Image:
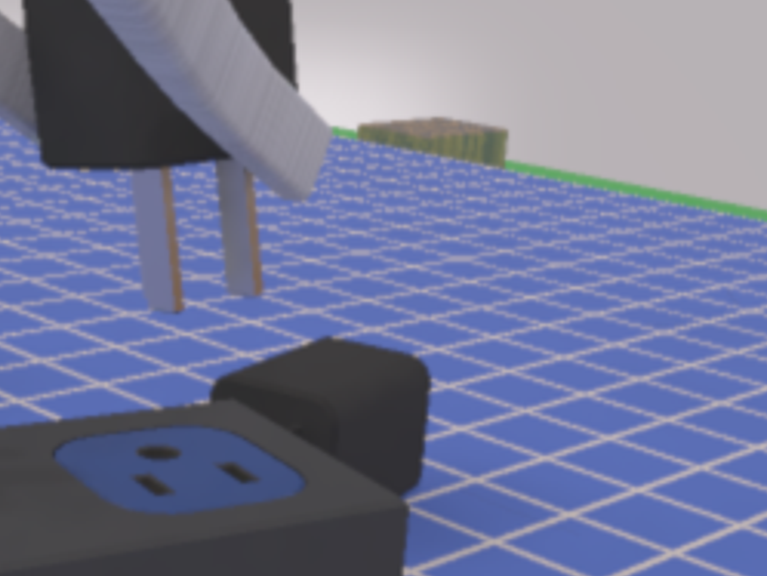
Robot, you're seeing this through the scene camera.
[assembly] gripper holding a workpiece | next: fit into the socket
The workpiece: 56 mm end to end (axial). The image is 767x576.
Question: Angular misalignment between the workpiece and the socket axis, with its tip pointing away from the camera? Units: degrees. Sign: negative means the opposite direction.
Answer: -5
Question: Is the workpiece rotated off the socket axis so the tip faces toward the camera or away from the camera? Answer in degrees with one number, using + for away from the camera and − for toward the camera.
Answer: -5
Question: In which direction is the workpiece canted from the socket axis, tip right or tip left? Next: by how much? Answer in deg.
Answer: 8° right
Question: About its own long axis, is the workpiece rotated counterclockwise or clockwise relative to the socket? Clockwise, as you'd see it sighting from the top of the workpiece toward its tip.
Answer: counterclockwise
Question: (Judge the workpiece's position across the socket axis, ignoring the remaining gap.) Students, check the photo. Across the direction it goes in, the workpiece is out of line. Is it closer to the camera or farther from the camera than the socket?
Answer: Farther
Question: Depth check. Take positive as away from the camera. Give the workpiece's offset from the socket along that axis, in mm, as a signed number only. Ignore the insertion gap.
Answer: +6
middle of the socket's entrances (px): (178, 466)
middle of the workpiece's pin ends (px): (184, 300)
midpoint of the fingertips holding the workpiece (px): (191, 148)
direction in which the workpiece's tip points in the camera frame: [0.09, 0.96, 0.25]
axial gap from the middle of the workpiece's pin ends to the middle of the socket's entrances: 21 mm
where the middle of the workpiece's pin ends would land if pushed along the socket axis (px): (178, 451)
